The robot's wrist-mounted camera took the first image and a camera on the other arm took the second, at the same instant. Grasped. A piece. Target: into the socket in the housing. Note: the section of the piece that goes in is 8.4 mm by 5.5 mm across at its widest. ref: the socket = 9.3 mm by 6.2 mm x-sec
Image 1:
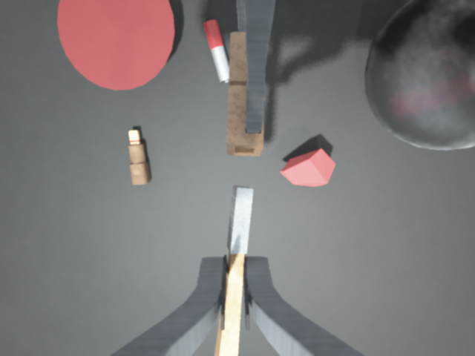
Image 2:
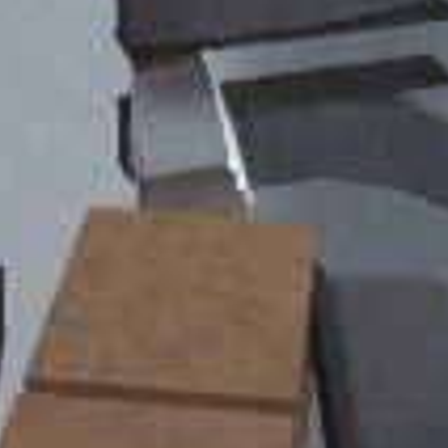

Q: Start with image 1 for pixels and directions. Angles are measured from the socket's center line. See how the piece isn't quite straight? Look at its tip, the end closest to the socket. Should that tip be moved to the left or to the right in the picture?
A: Left
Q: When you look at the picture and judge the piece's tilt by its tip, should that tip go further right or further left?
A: The tip should go further left.
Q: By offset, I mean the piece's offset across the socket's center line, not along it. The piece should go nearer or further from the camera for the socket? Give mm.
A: Nearer, 2.0 mm.
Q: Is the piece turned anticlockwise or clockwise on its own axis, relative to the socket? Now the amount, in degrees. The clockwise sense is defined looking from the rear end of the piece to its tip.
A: Clockwise, 10°
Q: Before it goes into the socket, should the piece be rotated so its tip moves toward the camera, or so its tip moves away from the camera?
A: It should be rotated so its tip moves away from the camera.
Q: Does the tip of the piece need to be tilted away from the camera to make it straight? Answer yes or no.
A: yes
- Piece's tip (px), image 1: (243, 187)
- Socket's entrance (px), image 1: (244, 150)
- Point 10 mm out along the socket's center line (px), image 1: (243, 180)
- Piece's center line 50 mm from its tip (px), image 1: (228, 332)
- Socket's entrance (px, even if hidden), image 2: (201, 294)
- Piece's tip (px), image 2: (193, 203)
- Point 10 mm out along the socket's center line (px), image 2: (218, 219)
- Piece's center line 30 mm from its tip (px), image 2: (169, 62)
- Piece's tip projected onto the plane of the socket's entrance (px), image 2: (170, 290)
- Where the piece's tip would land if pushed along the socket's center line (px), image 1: (244, 152)
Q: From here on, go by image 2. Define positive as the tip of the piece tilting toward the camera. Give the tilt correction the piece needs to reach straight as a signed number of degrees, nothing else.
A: -6
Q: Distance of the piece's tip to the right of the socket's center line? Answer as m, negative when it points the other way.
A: -0.0020
